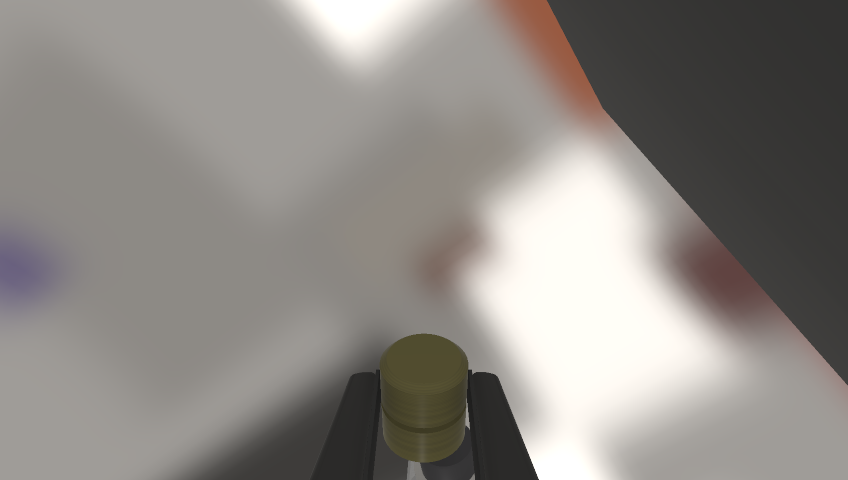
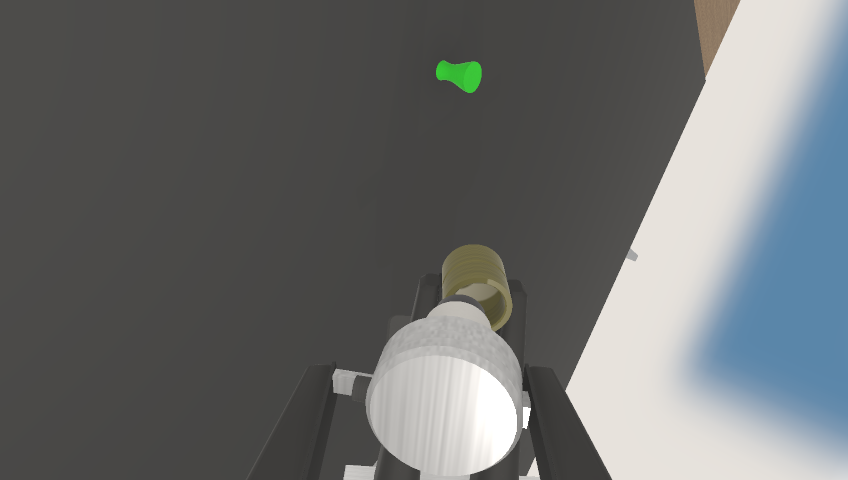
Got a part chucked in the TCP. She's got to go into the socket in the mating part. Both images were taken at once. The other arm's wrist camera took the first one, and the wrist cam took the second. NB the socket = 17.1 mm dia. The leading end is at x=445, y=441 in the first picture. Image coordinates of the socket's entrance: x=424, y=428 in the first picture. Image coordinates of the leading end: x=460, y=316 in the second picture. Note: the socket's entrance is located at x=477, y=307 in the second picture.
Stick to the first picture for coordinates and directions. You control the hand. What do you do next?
Tilt the part's rear end 8 degrees left and 5 degrees to the near side, pivoting on its leading end. Shift the part 5.6 mm left. Then slide it straight in.
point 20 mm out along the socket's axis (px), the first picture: x=424, y=478
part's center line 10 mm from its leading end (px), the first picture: x=449, y=464
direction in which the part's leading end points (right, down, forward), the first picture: [-0.14, -0.83, -0.54]
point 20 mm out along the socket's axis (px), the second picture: x=483, y=348
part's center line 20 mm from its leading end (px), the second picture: x=453, y=352
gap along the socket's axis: 4.5 mm
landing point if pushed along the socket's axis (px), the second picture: x=459, y=307
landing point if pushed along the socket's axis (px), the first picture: x=445, y=429
